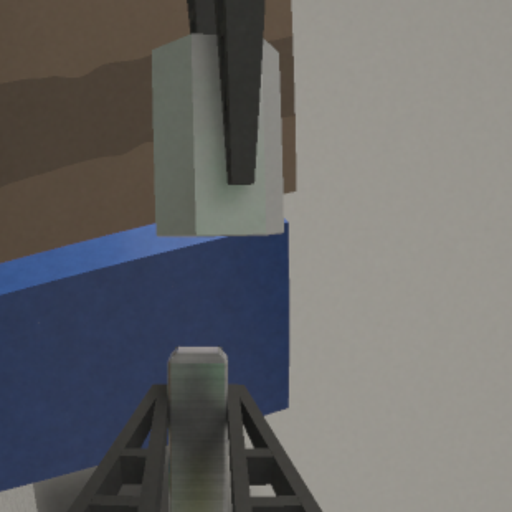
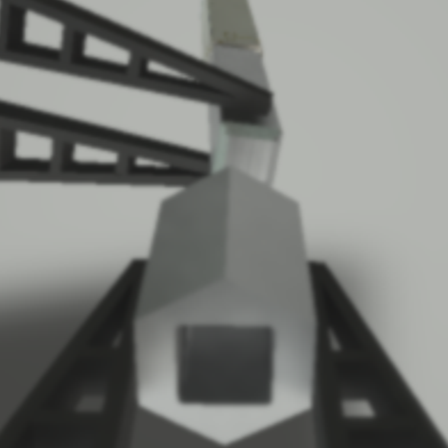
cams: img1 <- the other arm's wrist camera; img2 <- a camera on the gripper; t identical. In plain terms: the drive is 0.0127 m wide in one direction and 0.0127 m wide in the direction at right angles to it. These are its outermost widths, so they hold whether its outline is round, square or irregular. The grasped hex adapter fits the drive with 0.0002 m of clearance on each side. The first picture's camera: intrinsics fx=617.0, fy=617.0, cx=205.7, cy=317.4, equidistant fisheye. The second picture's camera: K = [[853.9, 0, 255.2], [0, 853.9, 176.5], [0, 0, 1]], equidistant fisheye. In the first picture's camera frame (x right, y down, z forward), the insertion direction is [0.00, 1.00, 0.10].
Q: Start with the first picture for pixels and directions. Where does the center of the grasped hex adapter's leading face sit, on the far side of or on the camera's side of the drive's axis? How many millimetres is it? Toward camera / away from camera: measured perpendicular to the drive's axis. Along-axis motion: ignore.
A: camera's side, 3.9 mm
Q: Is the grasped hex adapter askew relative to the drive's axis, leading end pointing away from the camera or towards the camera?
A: away
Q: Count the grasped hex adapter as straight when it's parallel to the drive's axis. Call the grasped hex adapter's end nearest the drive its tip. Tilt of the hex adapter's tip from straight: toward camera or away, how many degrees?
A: Away, 4°
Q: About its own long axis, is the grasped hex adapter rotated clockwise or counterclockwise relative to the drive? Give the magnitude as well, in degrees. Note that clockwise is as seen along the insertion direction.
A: counterclockwise, 8°
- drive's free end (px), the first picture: (198, 349)
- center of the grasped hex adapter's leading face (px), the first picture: (221, 234)
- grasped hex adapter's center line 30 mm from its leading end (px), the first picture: (217, 92)
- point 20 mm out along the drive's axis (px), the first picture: (197, 257)
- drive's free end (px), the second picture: (247, 158)
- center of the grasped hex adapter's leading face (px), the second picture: (229, 236)
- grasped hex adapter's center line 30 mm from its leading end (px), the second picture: (226, 329)
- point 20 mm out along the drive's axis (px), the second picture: (254, 202)
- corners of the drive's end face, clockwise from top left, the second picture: (225, 130), (278, 137), (269, 185), (217, 179)
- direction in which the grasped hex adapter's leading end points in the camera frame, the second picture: [-0.01, -0.38, 0.93]
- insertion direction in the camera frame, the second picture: [-0.07, -0.41, 0.91]
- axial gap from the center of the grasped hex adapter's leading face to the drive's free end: 24.7 mm
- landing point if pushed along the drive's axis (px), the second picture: (224, 178)
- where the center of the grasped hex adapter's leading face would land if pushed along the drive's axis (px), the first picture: (220, 352)
